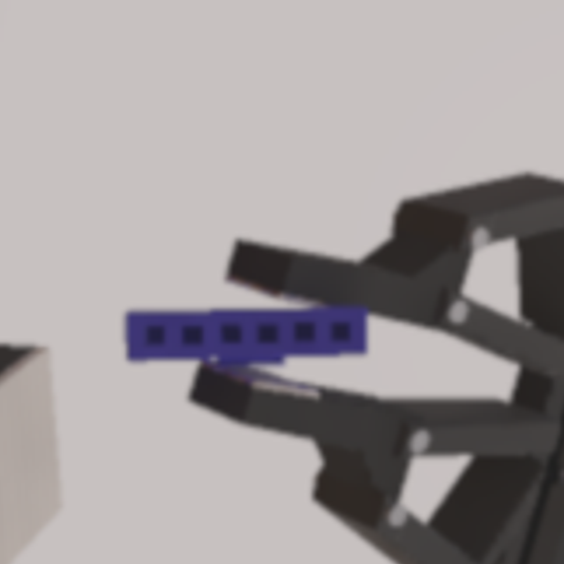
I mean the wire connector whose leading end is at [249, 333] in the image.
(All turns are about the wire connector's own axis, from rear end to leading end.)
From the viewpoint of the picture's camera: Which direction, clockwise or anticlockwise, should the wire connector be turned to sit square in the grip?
Clockwise
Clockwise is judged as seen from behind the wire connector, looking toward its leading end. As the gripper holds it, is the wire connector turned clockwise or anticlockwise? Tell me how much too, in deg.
17° clockwise
